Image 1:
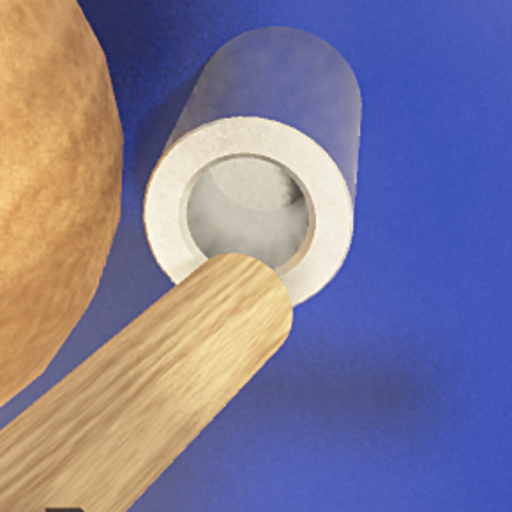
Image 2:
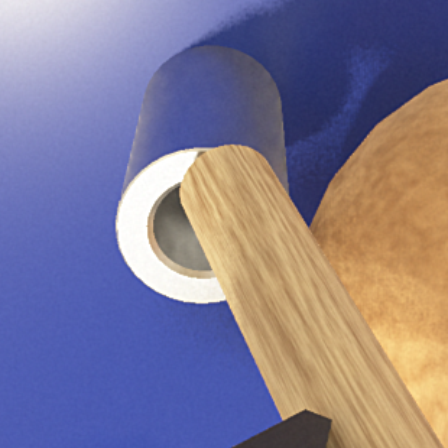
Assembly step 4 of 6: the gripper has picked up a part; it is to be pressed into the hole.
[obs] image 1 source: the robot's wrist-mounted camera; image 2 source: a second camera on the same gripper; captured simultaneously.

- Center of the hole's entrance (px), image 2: (204, 228)
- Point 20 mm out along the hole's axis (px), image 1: (231, 272)
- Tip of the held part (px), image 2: (227, 186)
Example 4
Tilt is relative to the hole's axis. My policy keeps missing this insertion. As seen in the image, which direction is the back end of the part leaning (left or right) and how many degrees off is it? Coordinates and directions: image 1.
Left, 16 degrees
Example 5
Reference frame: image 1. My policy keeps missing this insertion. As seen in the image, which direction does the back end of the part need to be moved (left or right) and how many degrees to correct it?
Right, 16 degrees
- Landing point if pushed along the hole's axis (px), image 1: (242, 291)
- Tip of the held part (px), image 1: (239, 306)
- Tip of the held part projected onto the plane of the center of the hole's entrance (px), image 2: (227, 173)
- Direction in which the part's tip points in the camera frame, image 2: [-0.43, -0.42, 0.80]
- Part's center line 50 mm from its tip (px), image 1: (65, 469)
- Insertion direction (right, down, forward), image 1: [0.21, -0.25, 0.94]
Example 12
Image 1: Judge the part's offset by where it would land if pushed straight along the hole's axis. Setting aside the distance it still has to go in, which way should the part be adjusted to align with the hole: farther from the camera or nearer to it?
Nearer
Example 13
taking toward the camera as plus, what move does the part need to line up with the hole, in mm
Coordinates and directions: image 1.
+10.3 mm
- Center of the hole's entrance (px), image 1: (246, 218)
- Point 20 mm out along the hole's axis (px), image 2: (200, 284)
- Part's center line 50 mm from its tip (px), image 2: (325, 368)
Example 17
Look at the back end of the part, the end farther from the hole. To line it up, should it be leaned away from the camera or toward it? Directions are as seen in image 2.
Toward it
